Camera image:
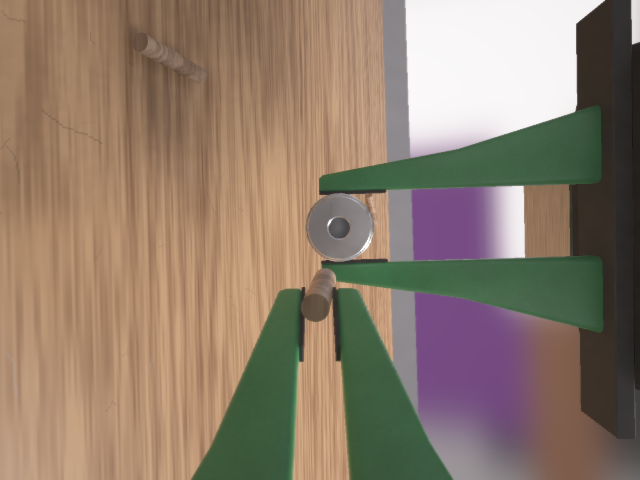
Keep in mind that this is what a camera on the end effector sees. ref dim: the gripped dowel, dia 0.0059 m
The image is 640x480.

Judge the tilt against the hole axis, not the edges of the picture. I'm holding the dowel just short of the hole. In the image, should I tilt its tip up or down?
Down

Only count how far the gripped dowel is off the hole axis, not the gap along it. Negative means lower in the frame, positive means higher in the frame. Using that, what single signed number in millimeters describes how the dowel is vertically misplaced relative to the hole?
-13.6 mm

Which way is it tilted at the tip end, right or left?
right

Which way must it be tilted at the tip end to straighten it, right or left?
left

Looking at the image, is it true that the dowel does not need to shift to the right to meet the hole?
No

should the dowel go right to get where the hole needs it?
yes

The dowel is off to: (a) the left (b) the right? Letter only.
a
